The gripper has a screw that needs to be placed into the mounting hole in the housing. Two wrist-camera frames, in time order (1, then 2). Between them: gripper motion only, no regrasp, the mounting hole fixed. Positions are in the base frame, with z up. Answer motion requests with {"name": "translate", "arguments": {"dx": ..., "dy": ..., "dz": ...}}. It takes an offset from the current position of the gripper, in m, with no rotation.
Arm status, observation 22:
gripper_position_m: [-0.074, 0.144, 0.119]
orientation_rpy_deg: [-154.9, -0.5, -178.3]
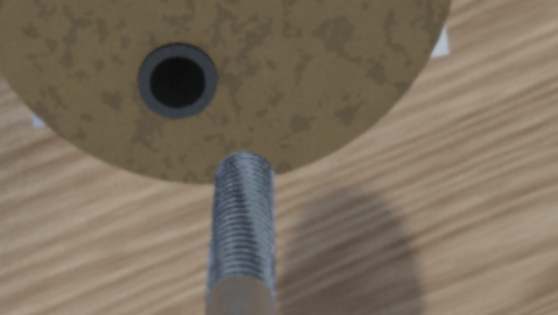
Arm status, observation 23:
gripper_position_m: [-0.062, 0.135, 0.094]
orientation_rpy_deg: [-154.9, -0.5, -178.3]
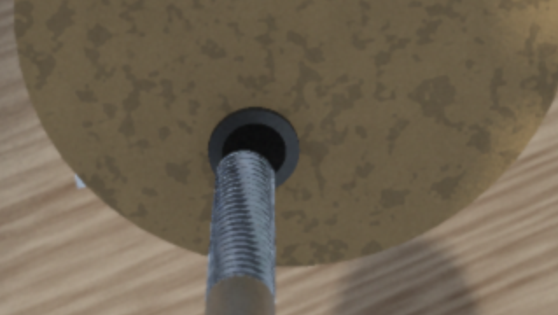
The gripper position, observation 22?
[-0.074, 0.144, 0.119]
